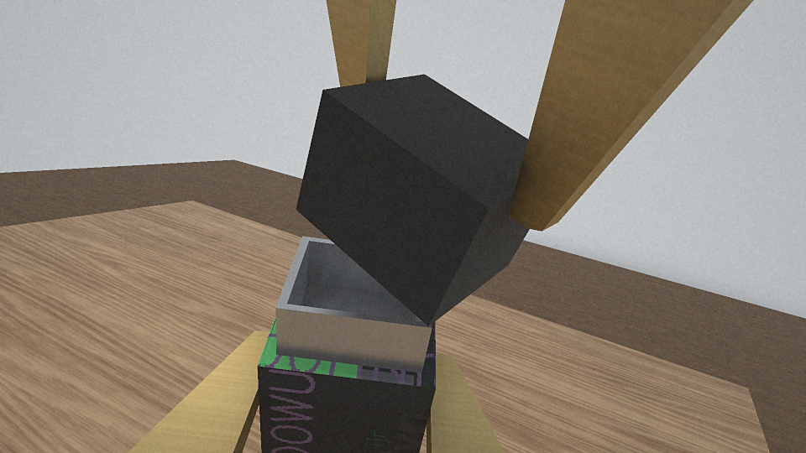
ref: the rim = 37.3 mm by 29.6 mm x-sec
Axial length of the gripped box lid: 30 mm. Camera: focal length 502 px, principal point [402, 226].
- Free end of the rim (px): [361, 277]
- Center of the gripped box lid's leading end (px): [405, 239]
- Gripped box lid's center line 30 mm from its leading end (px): [449, 130]
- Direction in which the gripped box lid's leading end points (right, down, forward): [-0.30, 0.76, 0.58]
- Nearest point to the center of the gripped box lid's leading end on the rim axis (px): [367, 226]
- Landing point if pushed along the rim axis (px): [396, 290]

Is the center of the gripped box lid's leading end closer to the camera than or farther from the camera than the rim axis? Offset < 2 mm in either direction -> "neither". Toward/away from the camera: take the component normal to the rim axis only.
Closer

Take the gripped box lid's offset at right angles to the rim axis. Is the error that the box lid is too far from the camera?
No

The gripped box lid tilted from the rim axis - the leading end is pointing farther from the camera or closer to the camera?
Farther

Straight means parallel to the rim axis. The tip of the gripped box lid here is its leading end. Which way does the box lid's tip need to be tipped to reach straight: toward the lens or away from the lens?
Toward the lens, by 3°.

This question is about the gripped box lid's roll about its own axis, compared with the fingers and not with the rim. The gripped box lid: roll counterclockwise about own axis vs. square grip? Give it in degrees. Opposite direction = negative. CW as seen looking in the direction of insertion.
8

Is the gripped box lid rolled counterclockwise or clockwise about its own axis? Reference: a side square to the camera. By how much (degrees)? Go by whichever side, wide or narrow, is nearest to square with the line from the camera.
Clockwise, 27°

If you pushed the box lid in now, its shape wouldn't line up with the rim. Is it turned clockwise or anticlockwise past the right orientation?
It's turned clockwise past it.

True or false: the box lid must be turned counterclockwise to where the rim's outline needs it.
True

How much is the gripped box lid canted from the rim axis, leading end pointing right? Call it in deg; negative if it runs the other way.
-10

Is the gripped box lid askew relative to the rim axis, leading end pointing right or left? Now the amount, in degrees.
Left, 10°
